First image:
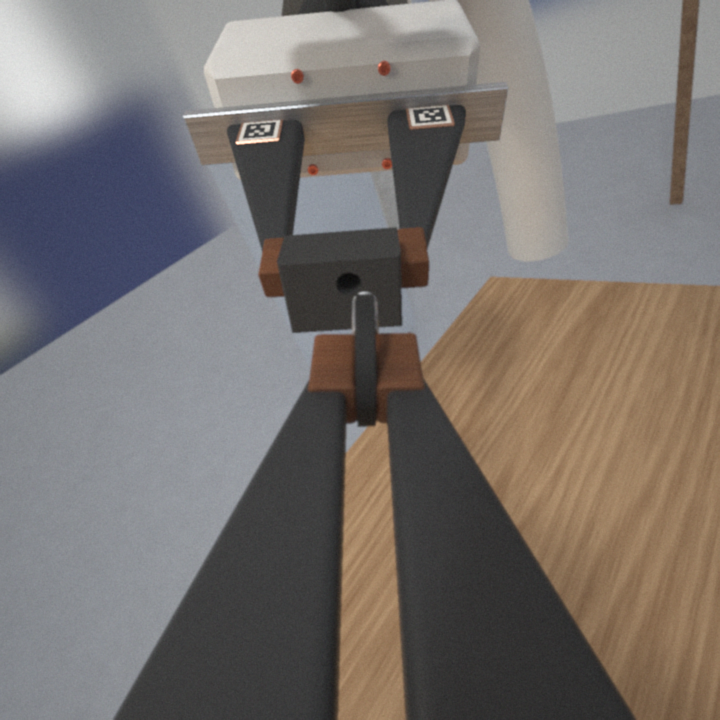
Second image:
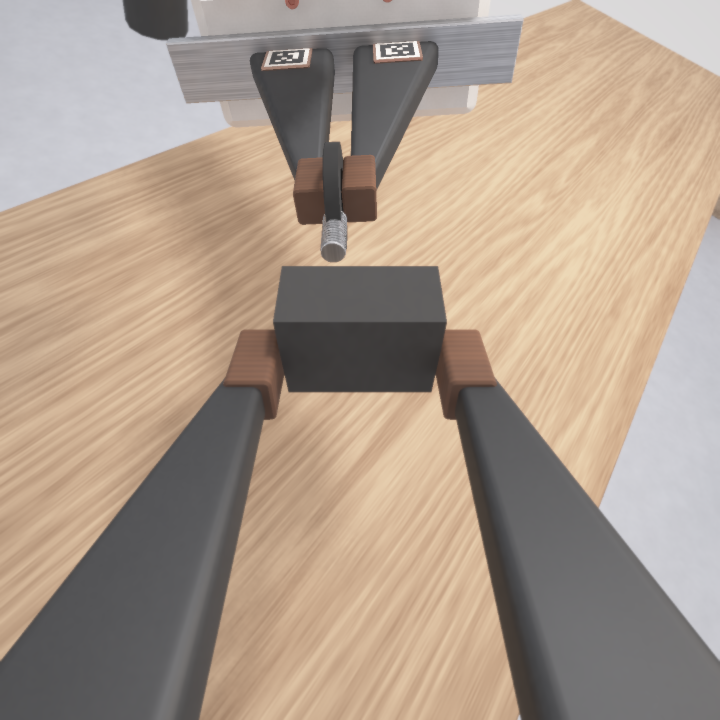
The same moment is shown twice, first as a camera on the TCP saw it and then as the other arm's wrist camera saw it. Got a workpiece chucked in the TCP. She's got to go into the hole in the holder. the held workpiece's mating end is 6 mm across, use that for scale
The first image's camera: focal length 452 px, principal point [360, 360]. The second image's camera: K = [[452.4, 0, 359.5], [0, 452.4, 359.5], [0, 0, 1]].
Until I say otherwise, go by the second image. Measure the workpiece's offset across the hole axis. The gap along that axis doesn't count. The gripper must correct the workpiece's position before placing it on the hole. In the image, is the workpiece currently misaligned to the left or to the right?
To the left

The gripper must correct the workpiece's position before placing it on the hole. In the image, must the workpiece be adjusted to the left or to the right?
To the right

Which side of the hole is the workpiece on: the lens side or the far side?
the lens side

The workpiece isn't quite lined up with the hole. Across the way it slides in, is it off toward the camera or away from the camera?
toward

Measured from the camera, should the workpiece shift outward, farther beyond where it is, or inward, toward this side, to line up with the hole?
Outward
